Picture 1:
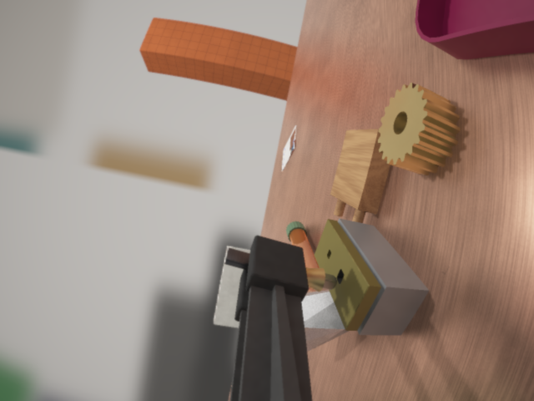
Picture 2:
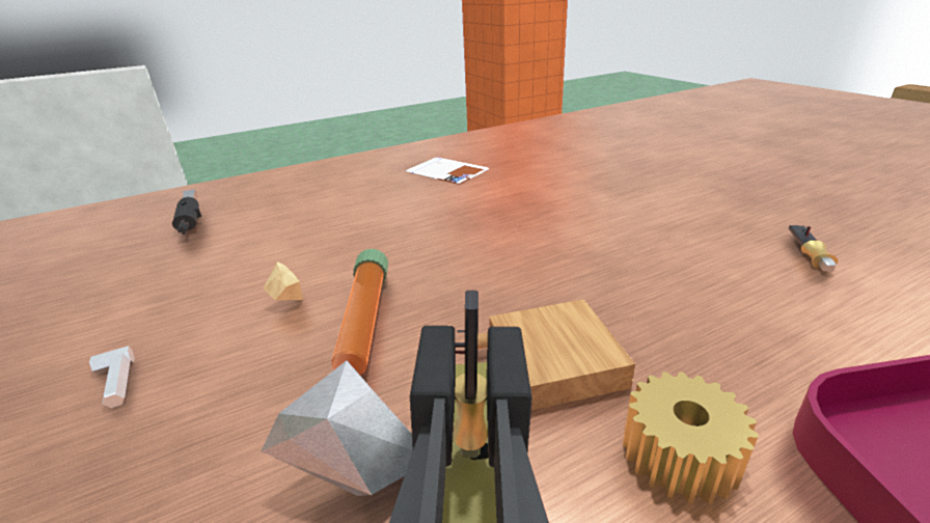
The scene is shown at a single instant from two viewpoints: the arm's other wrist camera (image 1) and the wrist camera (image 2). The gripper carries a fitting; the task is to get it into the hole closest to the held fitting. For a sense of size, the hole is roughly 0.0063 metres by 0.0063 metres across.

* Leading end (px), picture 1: [334, 283]
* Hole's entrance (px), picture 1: [340, 276]
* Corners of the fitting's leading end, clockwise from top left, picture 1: [335, 276], [337, 282], [333, 289], [332, 283]
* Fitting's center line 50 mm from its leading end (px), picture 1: [234, 257]
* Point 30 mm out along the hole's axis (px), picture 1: [282, 268]
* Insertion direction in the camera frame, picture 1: [0.96, 0.20, 0.17]
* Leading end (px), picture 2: [470, 451]
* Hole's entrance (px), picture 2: [479, 450]
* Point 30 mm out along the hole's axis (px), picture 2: [475, 380]
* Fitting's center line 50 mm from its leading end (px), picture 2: [471, 311]
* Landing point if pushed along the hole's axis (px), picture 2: [470, 457]
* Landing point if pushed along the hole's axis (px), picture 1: [339, 283]

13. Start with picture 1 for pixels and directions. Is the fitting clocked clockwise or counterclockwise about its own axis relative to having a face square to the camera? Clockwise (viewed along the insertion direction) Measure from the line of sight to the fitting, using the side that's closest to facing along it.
Clockwise

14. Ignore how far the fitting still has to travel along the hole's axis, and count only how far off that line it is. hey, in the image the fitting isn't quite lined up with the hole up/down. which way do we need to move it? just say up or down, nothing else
up

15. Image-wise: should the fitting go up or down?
Up

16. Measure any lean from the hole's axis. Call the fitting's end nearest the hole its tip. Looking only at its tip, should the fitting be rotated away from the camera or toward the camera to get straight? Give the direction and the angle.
Away from the camera, 2°

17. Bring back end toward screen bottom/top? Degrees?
Toward screen bottom, 5°

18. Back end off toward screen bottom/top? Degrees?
Toward screen top, 5°

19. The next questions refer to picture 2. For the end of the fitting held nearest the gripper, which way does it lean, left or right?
right

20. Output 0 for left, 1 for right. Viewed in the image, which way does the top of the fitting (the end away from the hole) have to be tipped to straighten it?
0
